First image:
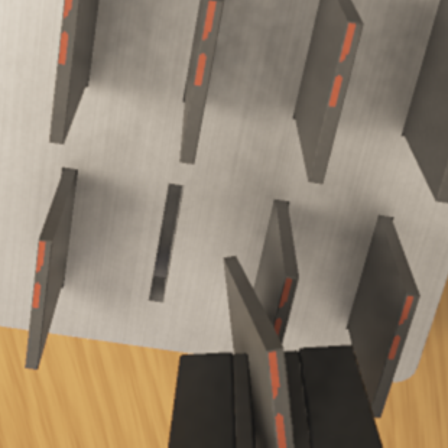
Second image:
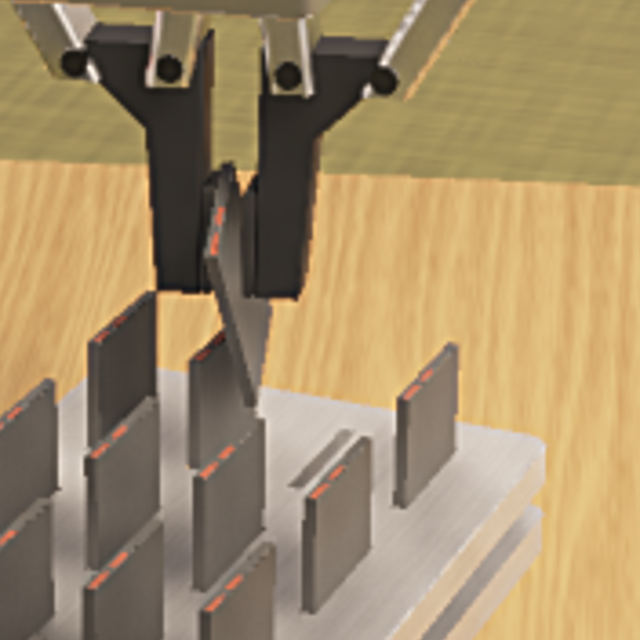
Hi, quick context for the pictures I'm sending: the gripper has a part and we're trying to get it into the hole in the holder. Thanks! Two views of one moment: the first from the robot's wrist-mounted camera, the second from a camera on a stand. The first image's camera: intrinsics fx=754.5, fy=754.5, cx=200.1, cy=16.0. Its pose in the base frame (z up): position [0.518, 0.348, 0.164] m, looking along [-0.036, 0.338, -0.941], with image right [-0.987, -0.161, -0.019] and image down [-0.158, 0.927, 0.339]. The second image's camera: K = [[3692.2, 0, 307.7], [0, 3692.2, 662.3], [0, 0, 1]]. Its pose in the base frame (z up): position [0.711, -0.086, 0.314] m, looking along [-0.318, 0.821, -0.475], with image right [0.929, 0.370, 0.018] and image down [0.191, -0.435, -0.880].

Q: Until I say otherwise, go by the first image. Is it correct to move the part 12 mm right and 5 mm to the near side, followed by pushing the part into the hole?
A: Not yet. That move goes the wrong way. Tilt the part's rear end 8° left and 19° to the far side, pivoting on its leading end. Twist it 15° clockwise, as seen from its rear end. Shift the part 12 mm left and 5 mm to the near side. Then push it straight in.
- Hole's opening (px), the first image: [165, 244]
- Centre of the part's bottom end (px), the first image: [237, 330]
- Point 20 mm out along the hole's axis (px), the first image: [157, 329]
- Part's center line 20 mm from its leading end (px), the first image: [264, 397]
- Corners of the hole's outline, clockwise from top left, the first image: [168, 182], [184, 185], [163, 302], [148, 300]
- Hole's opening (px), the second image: [322, 458]
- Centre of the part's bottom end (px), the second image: [259, 359]
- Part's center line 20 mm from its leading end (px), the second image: [234, 265]
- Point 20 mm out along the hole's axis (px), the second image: [325, 346]
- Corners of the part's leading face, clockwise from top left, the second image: [261, 312], [273, 311], [258, 406], [245, 408]
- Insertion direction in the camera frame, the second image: [-0.02, 0.88, 0.47]
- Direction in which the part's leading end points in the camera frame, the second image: [0.19, 0.70, 0.69]
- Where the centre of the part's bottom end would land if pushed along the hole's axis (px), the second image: [258, 437]
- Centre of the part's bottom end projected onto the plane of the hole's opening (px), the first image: [235, 271]

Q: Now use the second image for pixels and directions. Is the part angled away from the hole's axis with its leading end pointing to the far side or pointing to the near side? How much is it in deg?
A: Far side, 16°

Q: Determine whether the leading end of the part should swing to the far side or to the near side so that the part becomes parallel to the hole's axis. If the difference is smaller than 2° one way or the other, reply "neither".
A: Near side
